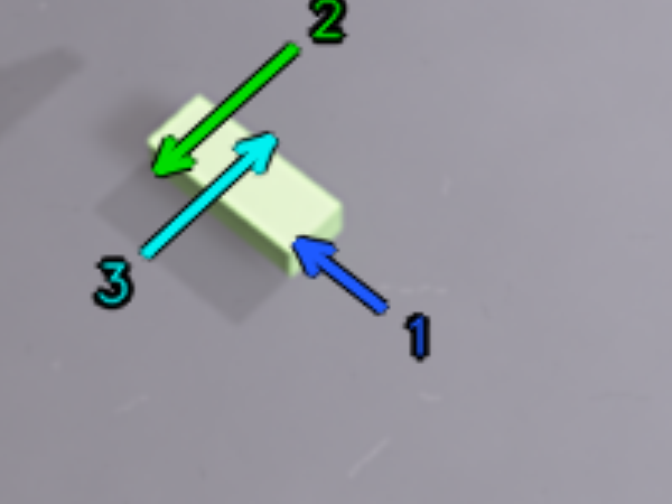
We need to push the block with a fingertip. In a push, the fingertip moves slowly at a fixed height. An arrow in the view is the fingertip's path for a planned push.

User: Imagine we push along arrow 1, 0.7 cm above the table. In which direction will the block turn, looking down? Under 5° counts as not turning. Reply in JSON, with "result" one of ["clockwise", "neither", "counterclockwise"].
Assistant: {"result": "neither"}
